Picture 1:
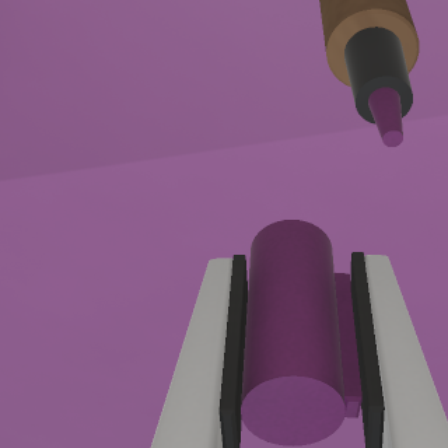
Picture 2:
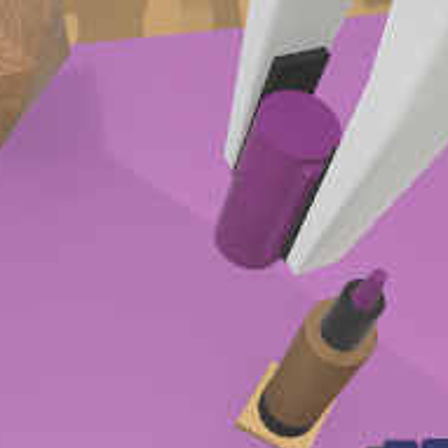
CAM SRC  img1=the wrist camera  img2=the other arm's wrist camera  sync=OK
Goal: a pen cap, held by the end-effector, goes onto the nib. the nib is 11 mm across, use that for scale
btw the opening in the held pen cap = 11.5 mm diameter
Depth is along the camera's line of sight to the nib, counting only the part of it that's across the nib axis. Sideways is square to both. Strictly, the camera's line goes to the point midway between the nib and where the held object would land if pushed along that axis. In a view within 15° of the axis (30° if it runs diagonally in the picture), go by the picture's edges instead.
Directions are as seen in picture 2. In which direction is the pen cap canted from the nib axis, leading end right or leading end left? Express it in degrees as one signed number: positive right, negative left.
-2

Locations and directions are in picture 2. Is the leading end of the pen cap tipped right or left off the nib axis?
left

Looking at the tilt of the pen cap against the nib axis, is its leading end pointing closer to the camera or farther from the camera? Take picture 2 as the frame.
closer

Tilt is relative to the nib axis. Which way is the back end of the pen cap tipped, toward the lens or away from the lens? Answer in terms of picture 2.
Away from the lens

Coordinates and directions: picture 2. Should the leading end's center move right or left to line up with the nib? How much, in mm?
right, 26 mm

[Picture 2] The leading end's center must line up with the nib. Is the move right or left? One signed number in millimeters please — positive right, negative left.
26
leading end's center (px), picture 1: (291, 251)
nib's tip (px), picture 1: (392, 138)
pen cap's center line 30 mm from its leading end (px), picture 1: (292, 389)
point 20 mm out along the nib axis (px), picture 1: (412, 224)
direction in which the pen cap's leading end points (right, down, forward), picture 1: [-0.01, -0.52, 0.86]
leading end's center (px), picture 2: (249, 239)
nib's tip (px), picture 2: (379, 275)
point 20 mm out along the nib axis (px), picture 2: (415, 224)
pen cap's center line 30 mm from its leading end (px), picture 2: (293, 139)
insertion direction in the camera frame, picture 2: [-0.24, 0.40, 0.89]
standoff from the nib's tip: 2 mm
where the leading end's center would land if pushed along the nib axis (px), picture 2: (247, 244)
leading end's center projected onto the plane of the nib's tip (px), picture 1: (291, 243)

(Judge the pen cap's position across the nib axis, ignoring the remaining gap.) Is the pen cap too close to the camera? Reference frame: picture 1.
No.

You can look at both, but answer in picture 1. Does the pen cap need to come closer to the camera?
Yes.
